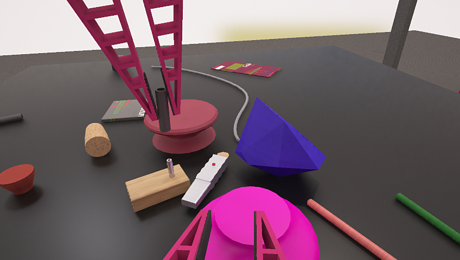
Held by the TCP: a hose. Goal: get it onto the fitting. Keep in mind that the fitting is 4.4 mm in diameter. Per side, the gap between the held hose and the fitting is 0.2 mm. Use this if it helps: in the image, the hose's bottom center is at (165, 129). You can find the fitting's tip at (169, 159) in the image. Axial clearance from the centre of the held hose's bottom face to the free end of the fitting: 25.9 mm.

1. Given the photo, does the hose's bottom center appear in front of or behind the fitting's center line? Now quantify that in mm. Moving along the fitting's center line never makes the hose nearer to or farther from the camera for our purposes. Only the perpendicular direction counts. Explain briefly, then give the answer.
Bottom at (165, 129), fitting at (169, 159)
Gap along the axis ≈ 25.9 mm
Pushed straight on, it lands at (170, 160)
Its miss has a component of 1.2 px toward the viewer
Scale that way ≈ 0.79 px/mm
Offset = 1.2 / 0.79 = 1.5 mm
So: 1.5 mm in front

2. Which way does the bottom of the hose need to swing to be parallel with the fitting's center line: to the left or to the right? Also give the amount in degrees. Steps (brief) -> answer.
Bottom at (165, 129)
20 mm back along its center line: (162, 102)
If it were straight, that would be at (160, 102)
The difference has a component of 1.6 px to the right
At about 1.62 px/mm, that's 1.6 / 1.62 = 1.0 mm
Its top leans asin(1.0 / 20) = 3° that way, so its bottom points to the left
So: 3° right

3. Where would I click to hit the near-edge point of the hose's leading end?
(165, 132)

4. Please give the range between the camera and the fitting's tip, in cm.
19.4 cm

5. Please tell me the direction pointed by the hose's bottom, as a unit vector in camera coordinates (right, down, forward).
[-0.02, 0.87, 0.48]

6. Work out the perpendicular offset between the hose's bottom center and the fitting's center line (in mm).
1.8
